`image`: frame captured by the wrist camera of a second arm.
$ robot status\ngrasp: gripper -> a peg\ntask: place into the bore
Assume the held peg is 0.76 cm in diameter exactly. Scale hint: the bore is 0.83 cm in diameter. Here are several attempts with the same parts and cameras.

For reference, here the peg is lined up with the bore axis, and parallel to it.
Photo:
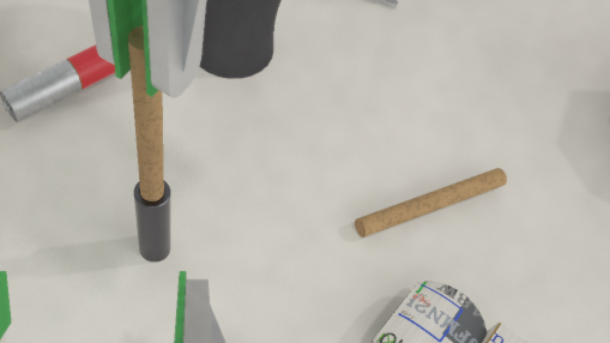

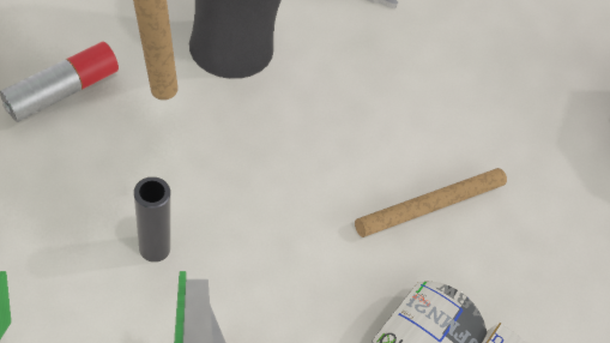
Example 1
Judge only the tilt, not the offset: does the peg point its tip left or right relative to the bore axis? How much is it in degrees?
5 deg right
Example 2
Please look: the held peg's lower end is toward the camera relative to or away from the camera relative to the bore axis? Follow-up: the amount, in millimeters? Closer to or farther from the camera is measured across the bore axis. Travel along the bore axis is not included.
10.2 mm away
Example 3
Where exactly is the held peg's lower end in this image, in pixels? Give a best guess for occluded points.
[164, 88]
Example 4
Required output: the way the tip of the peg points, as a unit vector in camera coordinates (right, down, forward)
[0.05, 0.42, 0.91]
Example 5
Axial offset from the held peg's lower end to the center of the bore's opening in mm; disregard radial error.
37.1 mm

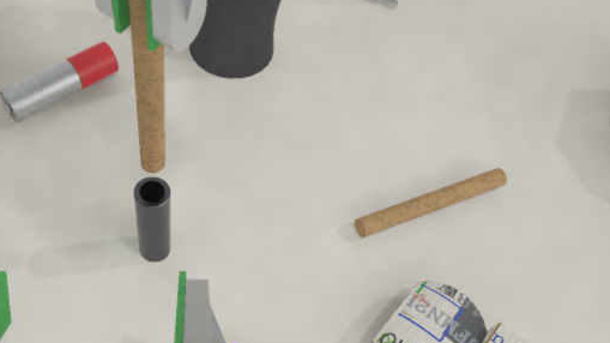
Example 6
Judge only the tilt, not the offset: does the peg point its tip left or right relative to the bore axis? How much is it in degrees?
0 deg
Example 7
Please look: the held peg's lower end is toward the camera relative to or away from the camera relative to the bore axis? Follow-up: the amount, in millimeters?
3.1 mm away
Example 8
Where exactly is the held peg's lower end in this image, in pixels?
[153, 162]
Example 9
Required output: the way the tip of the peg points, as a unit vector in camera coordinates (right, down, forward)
[-0.04, 0.49, 0.87]
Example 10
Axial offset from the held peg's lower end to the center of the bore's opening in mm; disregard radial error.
11.6 mm

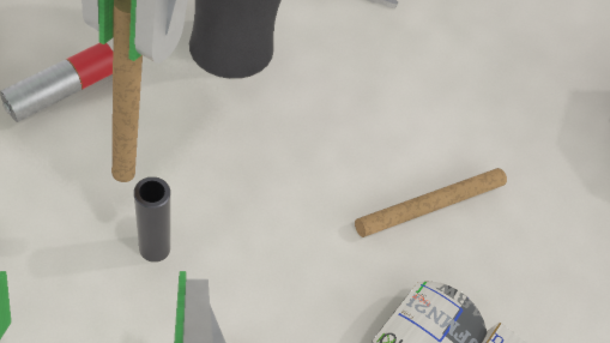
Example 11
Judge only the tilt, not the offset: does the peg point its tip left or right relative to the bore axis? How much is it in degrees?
5 deg left
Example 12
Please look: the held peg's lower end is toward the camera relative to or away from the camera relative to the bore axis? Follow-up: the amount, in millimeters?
7.6 mm away
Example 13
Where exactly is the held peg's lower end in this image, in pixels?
[123, 173]
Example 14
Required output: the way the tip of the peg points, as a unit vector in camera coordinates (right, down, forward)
[-0.12, 0.54, 0.83]
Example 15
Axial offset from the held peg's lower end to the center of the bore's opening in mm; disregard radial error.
0.6 mm

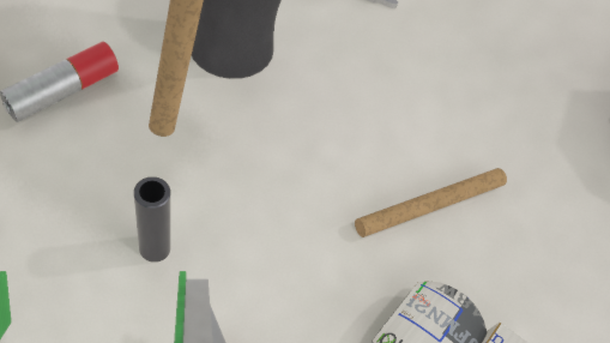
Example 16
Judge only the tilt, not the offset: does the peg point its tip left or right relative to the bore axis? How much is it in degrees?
9 deg left
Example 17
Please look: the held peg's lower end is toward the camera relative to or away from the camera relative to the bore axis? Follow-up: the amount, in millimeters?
4.7 mm away
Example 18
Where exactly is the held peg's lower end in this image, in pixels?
[161, 127]
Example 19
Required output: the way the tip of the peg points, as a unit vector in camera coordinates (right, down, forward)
[-0.18, 0.59, 0.79]
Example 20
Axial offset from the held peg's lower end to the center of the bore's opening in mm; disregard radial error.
27.2 mm

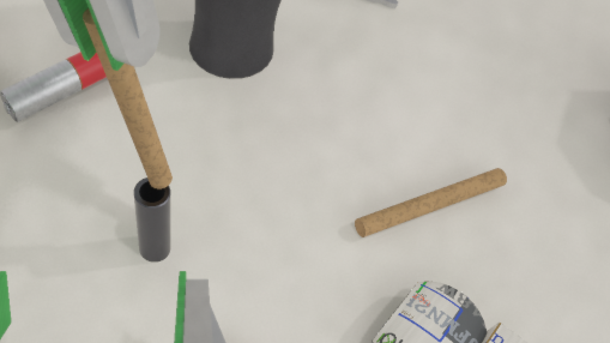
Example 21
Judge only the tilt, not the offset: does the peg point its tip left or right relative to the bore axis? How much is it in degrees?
12 deg right
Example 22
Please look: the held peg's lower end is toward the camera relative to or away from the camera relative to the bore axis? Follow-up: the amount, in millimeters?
4.0 mm away
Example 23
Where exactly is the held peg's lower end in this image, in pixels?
[160, 179]
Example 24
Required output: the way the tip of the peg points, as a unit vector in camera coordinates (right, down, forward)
[0.17, 0.53, 0.83]
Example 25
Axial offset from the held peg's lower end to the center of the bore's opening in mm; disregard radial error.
1.0 mm

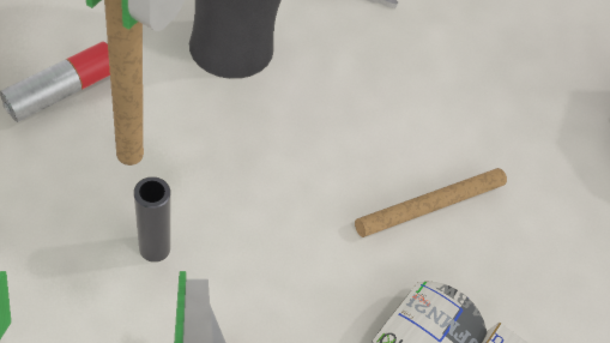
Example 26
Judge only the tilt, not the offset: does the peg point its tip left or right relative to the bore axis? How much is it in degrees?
2 deg left
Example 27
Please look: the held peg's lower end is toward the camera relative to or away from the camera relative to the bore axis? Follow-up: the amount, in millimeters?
3.3 mm toward
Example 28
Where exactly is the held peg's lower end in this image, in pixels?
[129, 153]
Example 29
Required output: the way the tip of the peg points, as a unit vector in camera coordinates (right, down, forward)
[-0.07, 0.47, 0.88]
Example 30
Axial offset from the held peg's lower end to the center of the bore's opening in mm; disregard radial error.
26.0 mm
